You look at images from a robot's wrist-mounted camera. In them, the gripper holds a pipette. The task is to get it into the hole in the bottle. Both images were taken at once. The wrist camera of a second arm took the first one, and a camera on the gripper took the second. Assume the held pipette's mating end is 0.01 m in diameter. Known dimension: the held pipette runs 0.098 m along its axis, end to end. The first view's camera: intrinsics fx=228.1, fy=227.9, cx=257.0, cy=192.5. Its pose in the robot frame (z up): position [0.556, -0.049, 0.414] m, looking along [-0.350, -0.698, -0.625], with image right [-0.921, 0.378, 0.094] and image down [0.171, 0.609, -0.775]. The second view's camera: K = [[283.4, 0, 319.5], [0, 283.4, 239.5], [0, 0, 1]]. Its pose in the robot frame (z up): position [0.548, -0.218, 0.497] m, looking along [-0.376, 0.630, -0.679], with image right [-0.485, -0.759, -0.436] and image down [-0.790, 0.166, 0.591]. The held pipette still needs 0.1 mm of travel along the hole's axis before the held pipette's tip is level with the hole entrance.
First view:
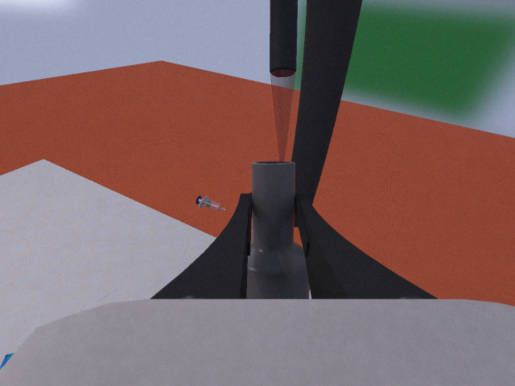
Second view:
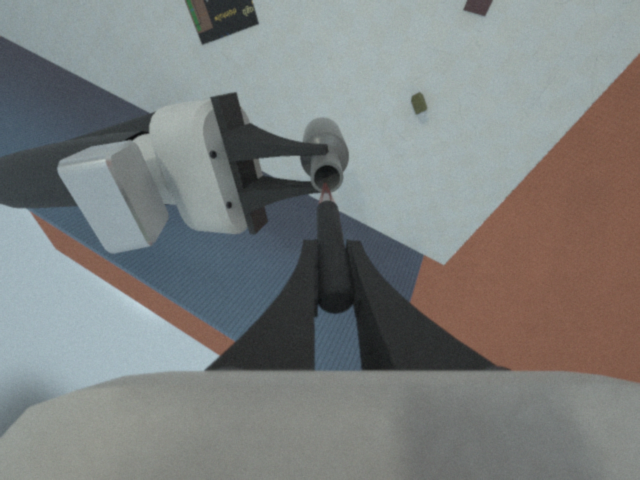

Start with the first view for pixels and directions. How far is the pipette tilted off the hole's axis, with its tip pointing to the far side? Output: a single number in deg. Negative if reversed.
0
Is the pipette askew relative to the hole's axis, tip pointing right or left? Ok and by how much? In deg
0°
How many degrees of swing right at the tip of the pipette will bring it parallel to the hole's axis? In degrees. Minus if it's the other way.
0
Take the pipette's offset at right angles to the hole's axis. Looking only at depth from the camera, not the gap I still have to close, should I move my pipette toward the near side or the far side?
Toward the far side.
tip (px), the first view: [281, 162]
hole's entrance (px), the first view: [273, 162]
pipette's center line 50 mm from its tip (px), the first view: [283, 31]
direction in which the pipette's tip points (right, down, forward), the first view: [0.01, 0.98, 0.19]
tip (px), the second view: [325, 184]
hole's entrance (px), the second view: [326, 178]
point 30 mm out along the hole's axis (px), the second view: [329, 198]
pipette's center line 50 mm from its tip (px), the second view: [328, 224]
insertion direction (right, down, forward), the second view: [-0.02, -0.52, 0.86]
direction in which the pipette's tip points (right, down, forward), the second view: [-0.02, -0.52, 0.86]
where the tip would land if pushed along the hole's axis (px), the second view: [325, 184]
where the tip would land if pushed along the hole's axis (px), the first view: [281, 162]
